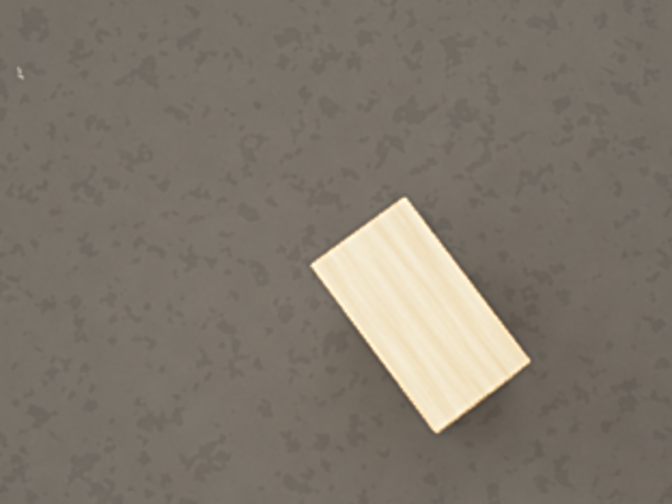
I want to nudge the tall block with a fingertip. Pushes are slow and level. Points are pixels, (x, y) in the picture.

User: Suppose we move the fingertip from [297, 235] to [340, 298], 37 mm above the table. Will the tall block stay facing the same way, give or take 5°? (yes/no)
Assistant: no
